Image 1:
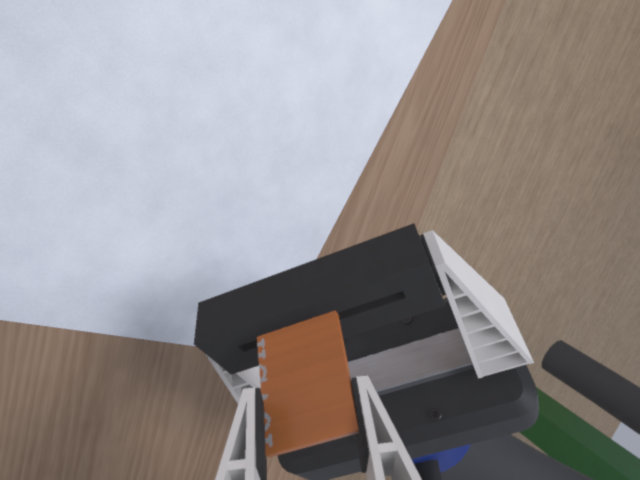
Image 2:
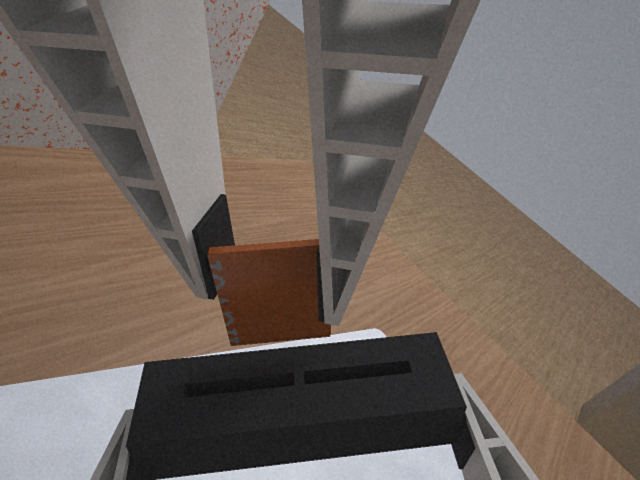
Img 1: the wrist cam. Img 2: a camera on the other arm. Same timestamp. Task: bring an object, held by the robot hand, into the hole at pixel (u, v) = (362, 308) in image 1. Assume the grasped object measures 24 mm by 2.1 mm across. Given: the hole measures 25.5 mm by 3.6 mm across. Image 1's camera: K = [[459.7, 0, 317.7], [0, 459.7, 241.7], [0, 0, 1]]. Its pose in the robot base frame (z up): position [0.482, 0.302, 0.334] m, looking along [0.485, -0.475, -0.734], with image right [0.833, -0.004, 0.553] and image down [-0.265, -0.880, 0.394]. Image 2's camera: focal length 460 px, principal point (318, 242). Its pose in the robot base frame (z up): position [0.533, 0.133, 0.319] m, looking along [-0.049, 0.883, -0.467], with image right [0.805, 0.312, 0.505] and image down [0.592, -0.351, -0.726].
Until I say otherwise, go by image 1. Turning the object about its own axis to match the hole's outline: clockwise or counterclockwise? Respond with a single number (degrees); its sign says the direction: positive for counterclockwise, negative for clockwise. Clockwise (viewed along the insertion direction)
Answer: 0

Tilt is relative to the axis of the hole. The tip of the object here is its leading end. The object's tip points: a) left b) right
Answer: a

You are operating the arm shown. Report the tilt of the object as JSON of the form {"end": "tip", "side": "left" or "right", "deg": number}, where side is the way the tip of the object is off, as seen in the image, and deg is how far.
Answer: {"end": "tip", "side": "left", "deg": 2}

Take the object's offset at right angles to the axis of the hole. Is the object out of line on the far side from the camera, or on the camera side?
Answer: On the camera side, 3 mm.

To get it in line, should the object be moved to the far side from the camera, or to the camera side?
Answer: To the far side from the camera, 3 mm.

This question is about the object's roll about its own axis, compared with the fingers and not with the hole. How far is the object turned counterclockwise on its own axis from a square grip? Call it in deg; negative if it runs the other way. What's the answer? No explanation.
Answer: 22

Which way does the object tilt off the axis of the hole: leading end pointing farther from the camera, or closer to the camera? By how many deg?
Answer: closer, 6°

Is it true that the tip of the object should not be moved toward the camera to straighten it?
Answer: Yes

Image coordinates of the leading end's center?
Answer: (296, 325)

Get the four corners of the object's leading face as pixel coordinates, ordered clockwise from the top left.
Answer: (257, 336), (335, 310), (337, 313), (260, 339)

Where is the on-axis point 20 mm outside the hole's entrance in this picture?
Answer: (375, 370)

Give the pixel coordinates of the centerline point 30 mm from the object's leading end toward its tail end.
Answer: (311, 435)

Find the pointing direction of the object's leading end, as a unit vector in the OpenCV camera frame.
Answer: [-0.14, -0.77, 0.62]

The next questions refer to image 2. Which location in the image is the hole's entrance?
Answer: (357, 372)

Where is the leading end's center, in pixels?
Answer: (280, 338)

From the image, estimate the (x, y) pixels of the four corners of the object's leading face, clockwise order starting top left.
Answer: (231, 339), (329, 330), (330, 337), (230, 346)

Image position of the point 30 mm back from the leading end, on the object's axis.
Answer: (271, 252)

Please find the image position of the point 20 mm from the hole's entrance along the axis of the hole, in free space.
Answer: (360, 314)

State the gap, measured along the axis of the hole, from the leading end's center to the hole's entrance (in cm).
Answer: 0.5 cm

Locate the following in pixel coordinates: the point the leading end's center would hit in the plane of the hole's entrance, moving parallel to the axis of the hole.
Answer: (282, 350)

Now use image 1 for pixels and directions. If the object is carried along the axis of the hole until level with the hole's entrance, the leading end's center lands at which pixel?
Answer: (295, 311)
